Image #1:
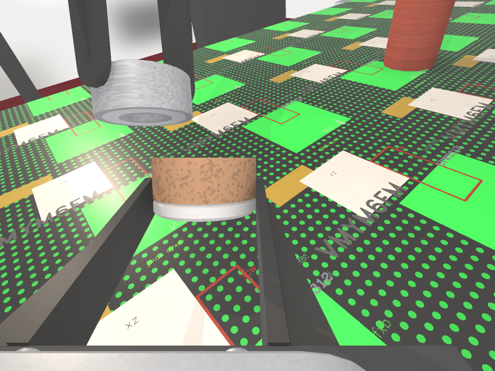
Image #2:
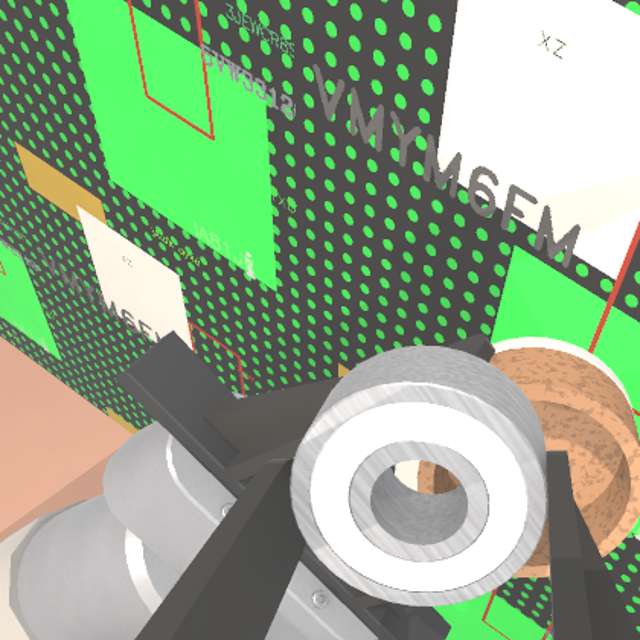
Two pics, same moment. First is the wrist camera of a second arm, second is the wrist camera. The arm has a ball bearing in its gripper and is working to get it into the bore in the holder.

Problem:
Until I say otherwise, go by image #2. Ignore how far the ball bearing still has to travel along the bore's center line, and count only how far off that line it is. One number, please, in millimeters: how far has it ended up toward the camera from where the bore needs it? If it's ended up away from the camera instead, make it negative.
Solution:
+15 mm
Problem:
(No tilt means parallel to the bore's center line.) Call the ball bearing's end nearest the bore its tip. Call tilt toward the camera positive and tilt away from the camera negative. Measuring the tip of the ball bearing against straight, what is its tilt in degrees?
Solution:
-5°
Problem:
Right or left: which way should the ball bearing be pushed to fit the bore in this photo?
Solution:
It should be pushed to the right.
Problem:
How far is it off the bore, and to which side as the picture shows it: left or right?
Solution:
19 mm to the left
